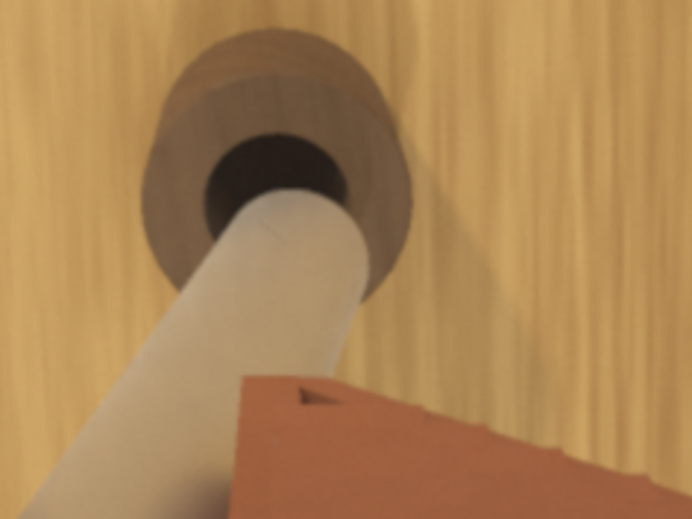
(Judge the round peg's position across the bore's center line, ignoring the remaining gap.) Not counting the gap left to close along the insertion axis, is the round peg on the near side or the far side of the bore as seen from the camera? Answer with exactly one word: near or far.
far

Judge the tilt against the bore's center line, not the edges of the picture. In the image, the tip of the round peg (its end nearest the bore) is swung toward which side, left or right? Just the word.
right

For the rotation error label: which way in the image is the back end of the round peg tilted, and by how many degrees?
Left, 11.4°

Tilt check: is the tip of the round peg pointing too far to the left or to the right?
right

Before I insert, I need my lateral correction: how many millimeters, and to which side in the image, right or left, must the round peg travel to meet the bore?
1.4 mm, left

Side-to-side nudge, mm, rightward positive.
-1.4 mm

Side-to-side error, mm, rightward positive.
1.4 mm
